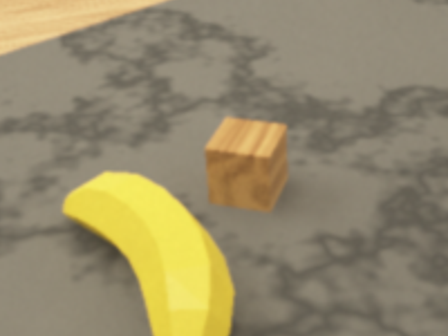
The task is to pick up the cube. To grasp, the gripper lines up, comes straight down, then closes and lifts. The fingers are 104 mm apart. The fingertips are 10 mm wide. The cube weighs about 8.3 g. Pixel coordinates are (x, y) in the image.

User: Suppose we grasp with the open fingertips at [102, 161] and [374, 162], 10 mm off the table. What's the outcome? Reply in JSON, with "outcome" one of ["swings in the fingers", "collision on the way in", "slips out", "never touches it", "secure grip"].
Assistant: {"outcome": "secure grip"}
